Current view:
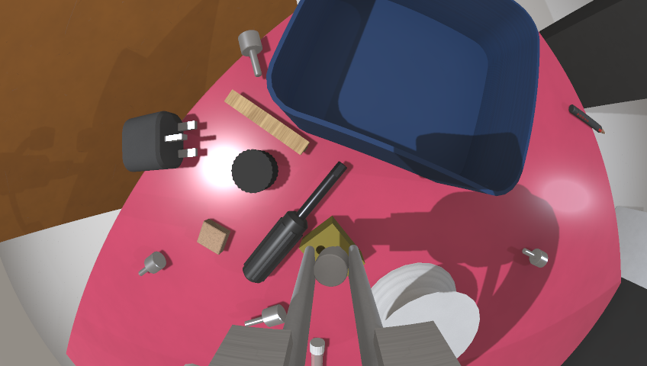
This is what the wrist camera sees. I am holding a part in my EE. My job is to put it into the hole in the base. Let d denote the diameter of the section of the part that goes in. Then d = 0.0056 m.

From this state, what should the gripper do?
Swing the part's rear end 7.3° right and 5.0° away from the camera, pivoting on its tip. Move the part 11 mm left and 4 mm away from the camera. Then slide it straight in.

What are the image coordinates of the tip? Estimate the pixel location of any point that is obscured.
[337, 249]

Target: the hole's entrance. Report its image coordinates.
[320, 250]

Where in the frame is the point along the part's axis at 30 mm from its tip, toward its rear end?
[332, 265]

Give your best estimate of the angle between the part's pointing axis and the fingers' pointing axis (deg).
8.9°

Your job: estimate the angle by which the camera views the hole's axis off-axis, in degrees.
20.9°

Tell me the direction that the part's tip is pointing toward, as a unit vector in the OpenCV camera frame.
[0.15, 0.00, 0.99]

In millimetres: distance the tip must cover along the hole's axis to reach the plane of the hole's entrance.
11 mm

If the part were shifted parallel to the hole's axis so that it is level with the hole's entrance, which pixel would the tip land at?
[337, 244]
